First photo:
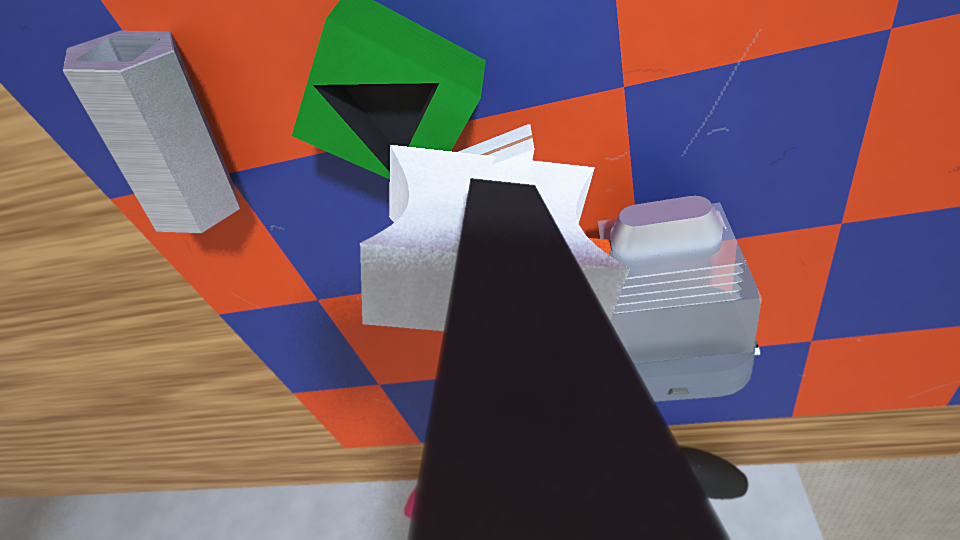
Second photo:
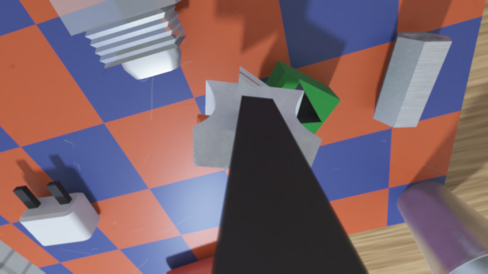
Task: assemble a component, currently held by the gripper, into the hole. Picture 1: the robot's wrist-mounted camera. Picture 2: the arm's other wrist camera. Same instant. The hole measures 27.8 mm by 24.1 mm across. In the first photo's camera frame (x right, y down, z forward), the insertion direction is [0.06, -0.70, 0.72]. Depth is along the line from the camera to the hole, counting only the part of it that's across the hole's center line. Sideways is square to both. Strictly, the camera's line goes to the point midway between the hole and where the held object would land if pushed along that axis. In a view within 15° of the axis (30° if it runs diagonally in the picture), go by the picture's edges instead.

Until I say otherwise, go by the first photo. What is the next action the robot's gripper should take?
Tilt the component's rear end 6.4 deg away from the camera, pivoting on its tip. Twist it 20.6 deg clockwise, as seen from its rear end. Move the component 26.4 mm left and 5.6 mm towards the camera. Then slide it straight in.

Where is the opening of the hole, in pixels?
(382, 117)

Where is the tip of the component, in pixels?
(487, 170)

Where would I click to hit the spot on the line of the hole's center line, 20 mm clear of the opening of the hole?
(362, 168)

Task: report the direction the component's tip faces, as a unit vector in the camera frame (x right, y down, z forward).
[0.00, -0.62, 0.78]

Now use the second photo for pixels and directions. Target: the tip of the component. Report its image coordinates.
(252, 92)

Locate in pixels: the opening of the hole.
(297, 110)

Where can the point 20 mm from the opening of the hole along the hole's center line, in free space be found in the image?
(307, 130)

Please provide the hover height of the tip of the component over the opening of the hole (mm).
1.8 mm

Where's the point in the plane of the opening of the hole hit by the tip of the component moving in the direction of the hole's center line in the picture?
(252, 90)

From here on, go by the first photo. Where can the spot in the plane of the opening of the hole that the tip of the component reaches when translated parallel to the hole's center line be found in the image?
(488, 166)

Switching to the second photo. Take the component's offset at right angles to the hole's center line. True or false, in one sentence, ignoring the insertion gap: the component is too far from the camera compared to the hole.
False, it is not too far from the camera.

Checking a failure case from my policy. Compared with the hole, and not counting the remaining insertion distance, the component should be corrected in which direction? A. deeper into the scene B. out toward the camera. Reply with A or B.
A
